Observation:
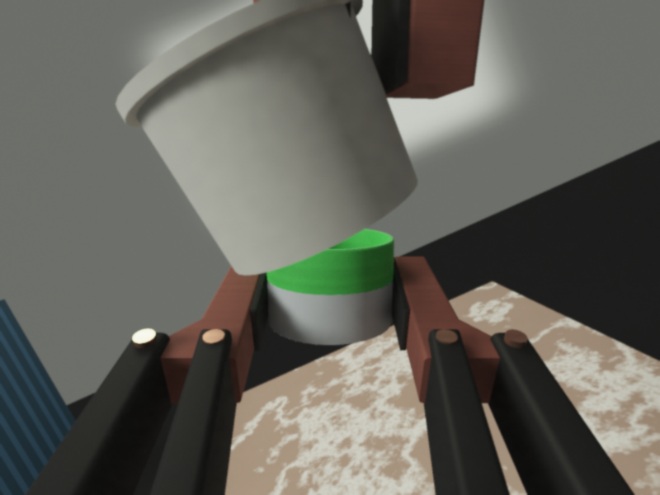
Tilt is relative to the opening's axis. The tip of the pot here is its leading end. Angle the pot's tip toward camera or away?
toward
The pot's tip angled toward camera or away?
away
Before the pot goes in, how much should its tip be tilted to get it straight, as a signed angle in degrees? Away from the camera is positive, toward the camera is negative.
-5°
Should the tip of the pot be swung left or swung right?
It should be swung left.
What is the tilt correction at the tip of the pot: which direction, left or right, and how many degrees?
Left, 26°
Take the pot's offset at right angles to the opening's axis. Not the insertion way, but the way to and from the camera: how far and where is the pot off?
54.3 mm too close to the camera
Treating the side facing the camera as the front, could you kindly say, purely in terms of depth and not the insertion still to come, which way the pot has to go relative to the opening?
Toward the back
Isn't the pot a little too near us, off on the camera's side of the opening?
Yes
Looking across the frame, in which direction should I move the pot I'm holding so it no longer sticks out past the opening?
To the right.
